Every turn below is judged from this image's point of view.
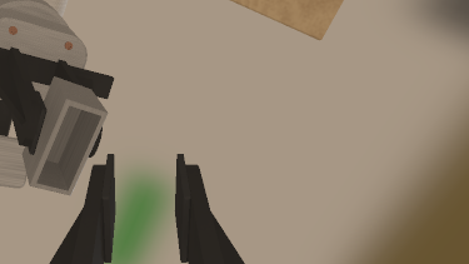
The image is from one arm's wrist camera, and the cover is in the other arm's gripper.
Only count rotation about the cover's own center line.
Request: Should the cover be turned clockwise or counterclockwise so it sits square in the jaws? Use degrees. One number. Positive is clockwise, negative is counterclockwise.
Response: -6
